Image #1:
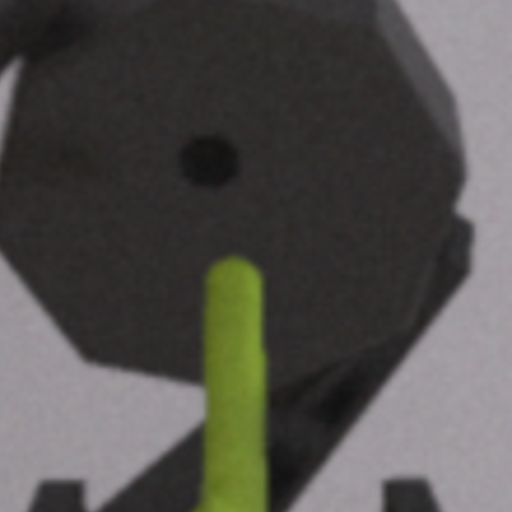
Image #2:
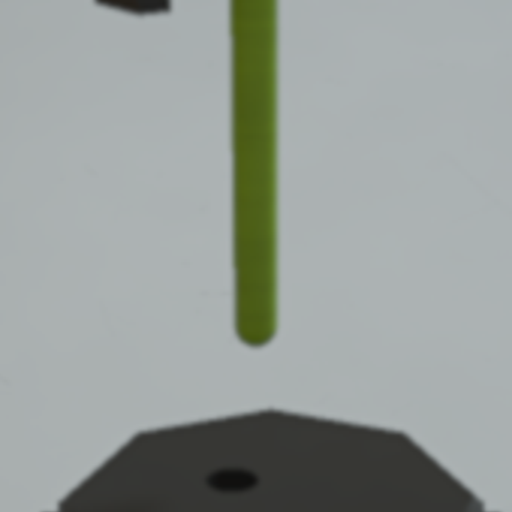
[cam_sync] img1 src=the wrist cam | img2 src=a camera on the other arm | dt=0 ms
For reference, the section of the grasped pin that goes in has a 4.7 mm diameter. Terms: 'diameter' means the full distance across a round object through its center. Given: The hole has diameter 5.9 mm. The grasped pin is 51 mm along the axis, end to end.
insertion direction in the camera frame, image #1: [-0.02, -0.59, 0.81]

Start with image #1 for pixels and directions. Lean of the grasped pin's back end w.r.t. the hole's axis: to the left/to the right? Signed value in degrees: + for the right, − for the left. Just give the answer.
0
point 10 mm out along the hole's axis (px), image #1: [208, 219]
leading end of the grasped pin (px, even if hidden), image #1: [233, 271]

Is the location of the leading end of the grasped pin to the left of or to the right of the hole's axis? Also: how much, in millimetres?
2 mm right
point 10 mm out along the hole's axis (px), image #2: [231, 397]

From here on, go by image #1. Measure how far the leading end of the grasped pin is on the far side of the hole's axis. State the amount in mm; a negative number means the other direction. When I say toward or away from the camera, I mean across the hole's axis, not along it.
2

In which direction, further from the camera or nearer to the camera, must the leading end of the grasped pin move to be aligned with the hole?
nearer
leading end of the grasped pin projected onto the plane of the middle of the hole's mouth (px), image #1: [232, 176]
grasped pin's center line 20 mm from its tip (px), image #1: [233, 408]
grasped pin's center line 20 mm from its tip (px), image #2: [255, 158]
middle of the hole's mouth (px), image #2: [232, 480]
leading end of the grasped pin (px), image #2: [256, 345]
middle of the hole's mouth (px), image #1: [209, 162]
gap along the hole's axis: 16 mm
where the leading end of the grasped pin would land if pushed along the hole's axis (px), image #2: [256, 479]
